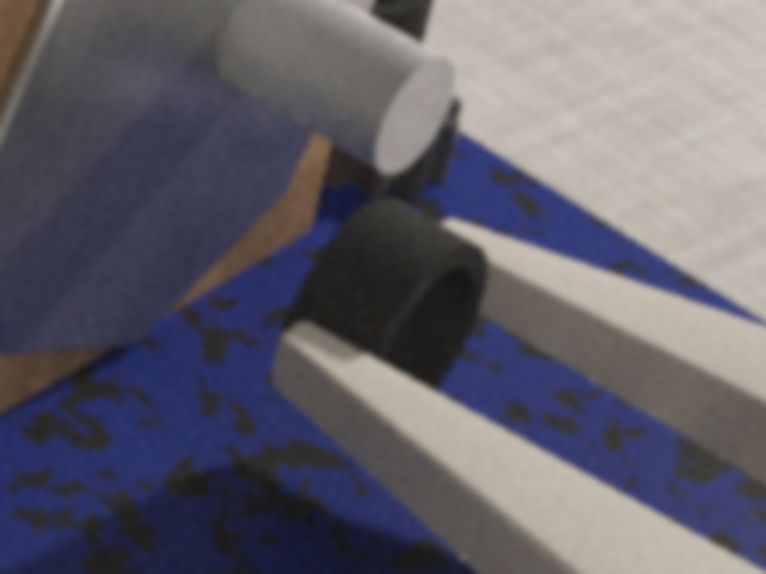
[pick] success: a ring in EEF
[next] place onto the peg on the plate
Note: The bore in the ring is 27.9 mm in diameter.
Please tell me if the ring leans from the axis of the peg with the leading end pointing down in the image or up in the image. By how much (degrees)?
1° down
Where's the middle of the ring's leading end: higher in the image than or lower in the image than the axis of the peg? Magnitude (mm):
30.7 mm lower
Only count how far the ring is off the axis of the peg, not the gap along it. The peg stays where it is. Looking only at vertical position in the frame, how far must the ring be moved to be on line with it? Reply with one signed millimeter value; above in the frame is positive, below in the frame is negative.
+30.7 mm
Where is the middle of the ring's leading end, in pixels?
(339, 297)
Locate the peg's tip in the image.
(415, 116)
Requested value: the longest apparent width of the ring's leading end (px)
226
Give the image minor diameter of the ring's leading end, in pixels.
79
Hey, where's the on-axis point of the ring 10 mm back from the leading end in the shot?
(391, 326)
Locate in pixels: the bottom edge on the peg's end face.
(382, 172)
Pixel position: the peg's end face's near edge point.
(393, 101)
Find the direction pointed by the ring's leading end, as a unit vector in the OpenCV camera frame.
[-0.77, -0.44, 0.45]
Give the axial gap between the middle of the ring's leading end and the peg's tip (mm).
1.1
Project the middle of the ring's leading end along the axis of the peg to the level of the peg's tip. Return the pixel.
(334, 293)
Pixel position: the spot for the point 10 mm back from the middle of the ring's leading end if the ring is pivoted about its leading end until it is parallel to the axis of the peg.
(389, 327)
